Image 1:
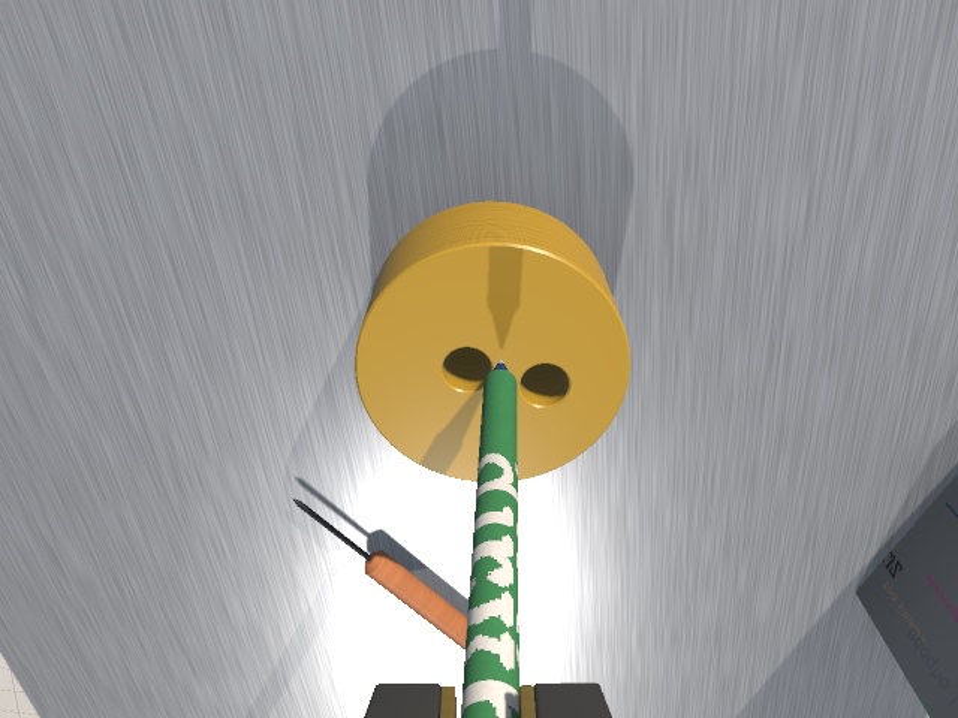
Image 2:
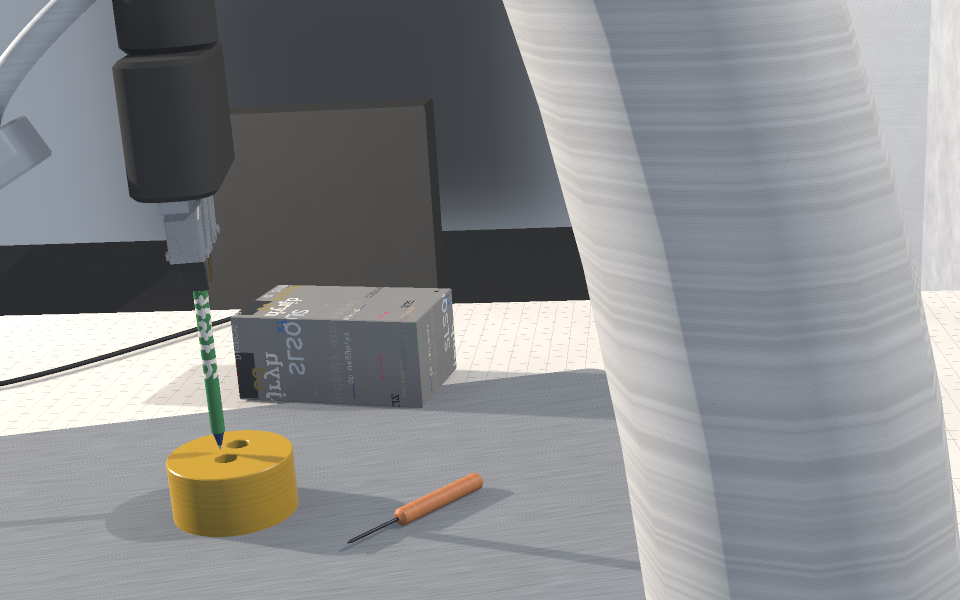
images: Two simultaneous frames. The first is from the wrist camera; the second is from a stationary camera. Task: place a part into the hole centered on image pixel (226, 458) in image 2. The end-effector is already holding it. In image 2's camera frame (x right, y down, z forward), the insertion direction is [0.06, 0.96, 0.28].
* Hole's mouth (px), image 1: (467, 370)
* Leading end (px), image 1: (500, 361)
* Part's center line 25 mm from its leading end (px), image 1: (499, 422)
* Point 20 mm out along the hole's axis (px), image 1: (465, 417)
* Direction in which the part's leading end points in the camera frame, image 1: [0.05, -0.48, 0.87]
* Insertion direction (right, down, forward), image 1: [0.01, -0.48, 0.88]
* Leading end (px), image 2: (220, 449)
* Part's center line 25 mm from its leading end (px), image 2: (214, 404)
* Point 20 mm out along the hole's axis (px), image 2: (221, 421)
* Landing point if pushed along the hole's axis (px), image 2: (220, 452)
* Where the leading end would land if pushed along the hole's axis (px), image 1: (500, 357)
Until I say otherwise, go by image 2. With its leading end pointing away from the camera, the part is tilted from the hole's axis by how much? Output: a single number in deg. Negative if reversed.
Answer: 2
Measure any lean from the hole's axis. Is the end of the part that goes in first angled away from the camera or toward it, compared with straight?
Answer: away
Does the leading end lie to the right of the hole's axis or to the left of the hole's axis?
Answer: Left
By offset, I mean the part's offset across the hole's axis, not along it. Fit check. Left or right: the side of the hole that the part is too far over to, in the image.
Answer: Left
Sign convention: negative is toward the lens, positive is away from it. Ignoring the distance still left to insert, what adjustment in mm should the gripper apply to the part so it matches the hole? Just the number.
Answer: -8.2
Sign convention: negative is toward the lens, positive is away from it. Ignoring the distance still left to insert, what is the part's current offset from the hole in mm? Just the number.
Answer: 8.2
